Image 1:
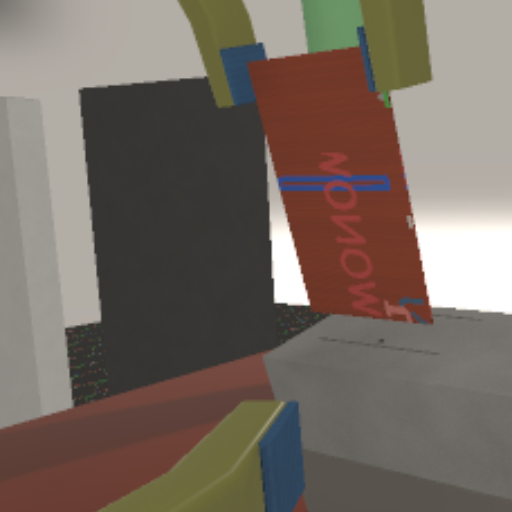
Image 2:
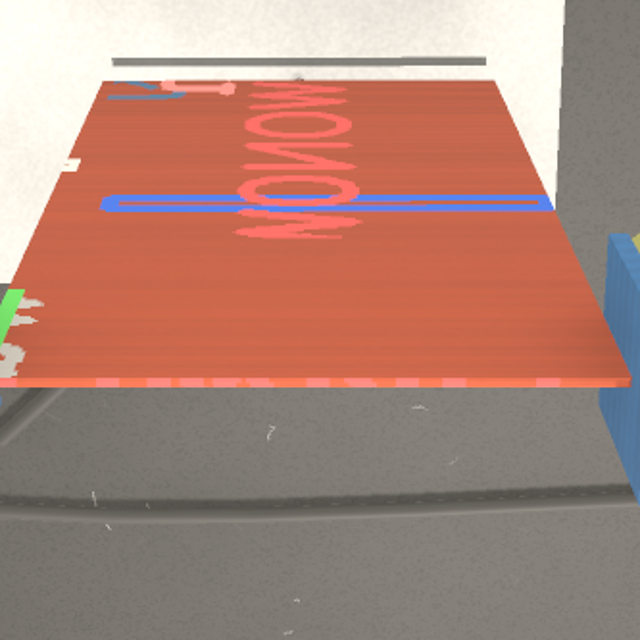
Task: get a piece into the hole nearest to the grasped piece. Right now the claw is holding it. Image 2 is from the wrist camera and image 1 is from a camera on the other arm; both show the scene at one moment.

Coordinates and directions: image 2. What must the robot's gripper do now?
It's lined up and straight, so guide it straight in.
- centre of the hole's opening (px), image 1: (375, 345)
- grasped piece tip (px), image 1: (369, 317)
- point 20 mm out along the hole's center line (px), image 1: (362, 292)
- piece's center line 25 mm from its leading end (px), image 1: (353, 248)
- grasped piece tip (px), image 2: (298, 82)
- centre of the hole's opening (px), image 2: (299, 61)
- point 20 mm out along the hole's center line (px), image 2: (299, 101)
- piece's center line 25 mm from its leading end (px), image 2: (298, 141)
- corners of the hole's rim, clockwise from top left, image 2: (118, 58), (479, 57), (479, 65), (119, 66)
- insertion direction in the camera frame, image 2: [0.00, -0.26, 0.97]
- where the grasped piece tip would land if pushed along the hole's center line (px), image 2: (298, 62)
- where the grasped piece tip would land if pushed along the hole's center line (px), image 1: (375, 345)
